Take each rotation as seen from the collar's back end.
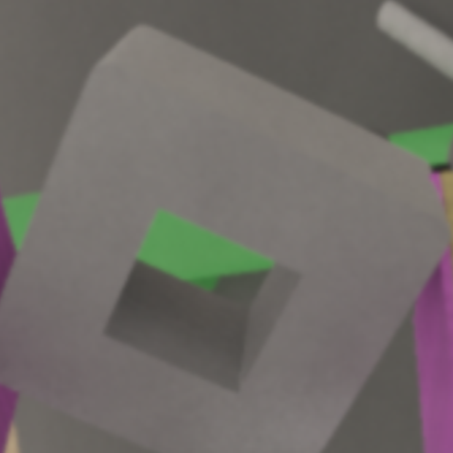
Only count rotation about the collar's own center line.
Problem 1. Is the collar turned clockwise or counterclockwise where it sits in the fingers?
Clockwise
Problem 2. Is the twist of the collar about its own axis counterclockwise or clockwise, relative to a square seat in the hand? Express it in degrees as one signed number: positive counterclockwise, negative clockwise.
-27
